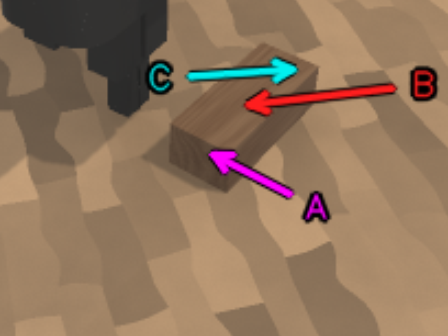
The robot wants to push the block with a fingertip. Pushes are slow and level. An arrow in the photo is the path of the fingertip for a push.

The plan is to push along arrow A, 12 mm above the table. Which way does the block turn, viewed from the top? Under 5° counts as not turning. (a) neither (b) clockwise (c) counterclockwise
b
